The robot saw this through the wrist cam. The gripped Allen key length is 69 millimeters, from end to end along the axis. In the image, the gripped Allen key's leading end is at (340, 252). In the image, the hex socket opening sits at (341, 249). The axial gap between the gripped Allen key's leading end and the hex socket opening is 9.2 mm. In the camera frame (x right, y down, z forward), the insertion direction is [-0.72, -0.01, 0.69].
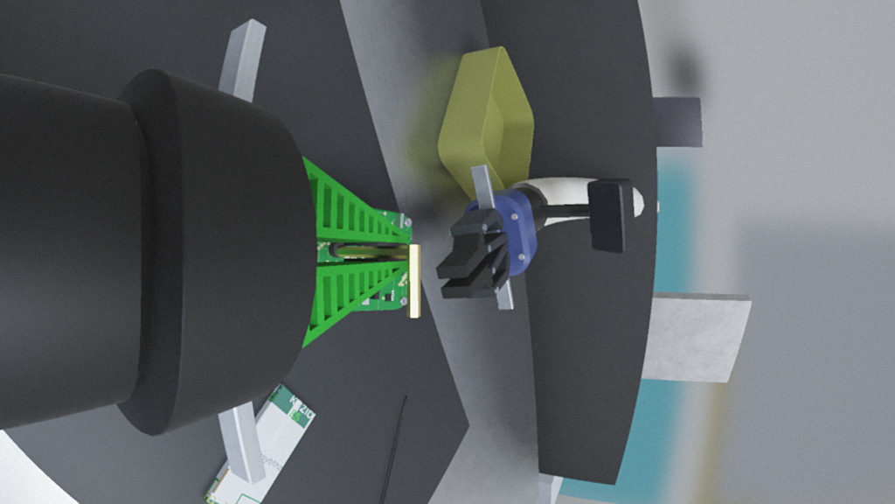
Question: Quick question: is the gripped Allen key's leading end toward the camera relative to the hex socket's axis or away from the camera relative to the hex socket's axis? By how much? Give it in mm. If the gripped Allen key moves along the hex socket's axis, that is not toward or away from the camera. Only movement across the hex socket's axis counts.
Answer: toward, 5.8 mm
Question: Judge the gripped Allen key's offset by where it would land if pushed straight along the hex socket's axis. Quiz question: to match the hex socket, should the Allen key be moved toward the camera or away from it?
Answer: Away from it
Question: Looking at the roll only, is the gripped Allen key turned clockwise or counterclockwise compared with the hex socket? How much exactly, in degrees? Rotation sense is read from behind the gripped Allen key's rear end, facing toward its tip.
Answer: Hard to tell from this view: somewhere between 0° and 30° counterclockwise. I'd look again from closer, or from another side.
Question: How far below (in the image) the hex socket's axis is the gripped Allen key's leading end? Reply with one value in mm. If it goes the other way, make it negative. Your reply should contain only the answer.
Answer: 1.4
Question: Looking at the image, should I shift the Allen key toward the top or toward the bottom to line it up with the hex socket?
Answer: Shift it toward the top of the image.
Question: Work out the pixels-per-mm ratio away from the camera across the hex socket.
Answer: 1.6
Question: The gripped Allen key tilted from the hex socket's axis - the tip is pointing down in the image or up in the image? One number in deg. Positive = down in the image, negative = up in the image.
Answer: 0
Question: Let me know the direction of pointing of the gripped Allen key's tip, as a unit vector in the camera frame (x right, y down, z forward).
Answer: [-0.64, 0.00, 0.76]
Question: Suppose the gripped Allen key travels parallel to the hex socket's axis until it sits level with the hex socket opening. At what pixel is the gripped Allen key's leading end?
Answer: (331, 251)
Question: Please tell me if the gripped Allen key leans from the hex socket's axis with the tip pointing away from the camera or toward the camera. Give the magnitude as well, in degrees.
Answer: away, 6°
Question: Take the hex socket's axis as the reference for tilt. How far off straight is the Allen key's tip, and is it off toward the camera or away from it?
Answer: 6°, away from the camera
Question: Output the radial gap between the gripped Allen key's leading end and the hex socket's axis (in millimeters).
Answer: 6.0 mm
